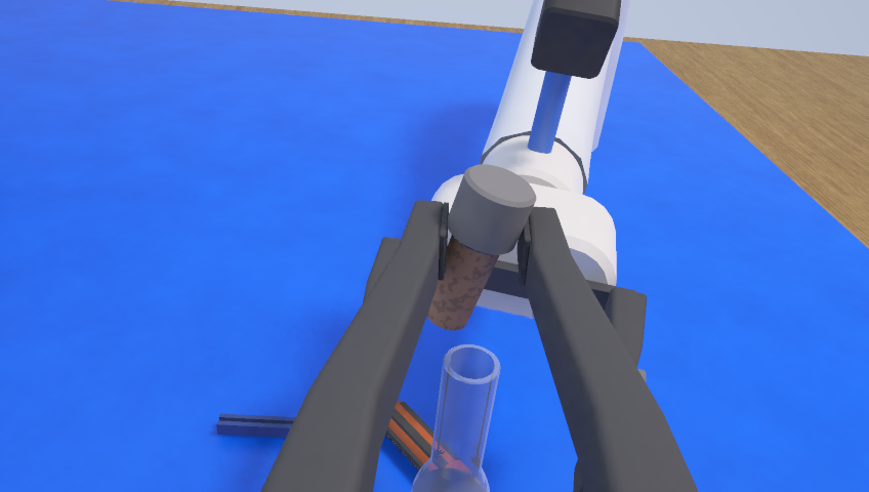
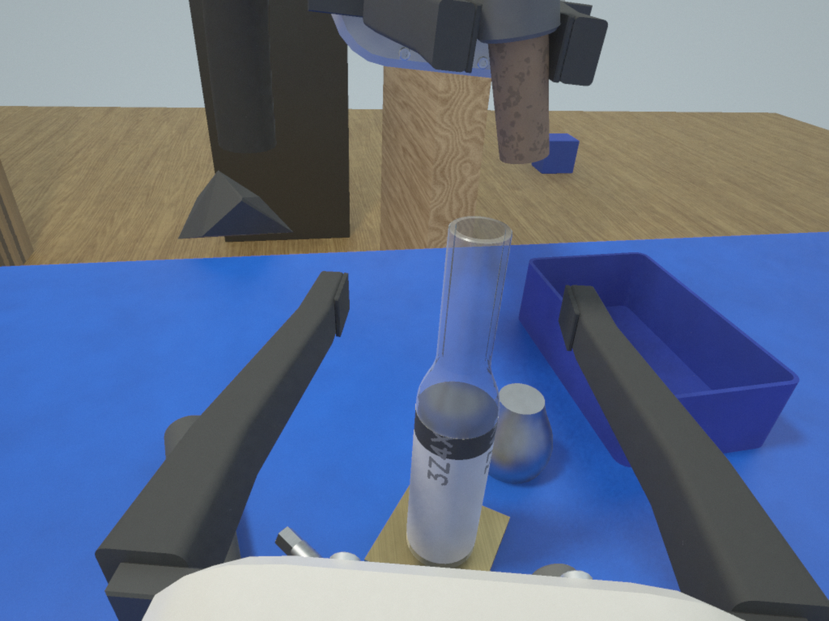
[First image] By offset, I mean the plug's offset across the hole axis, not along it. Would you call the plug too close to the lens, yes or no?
Yes
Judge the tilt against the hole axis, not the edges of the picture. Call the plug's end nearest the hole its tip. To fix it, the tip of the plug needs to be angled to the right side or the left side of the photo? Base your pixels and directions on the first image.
It needs to be angled to the right side.
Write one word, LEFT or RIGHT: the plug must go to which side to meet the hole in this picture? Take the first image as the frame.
RIGHT
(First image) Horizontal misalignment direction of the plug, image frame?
left
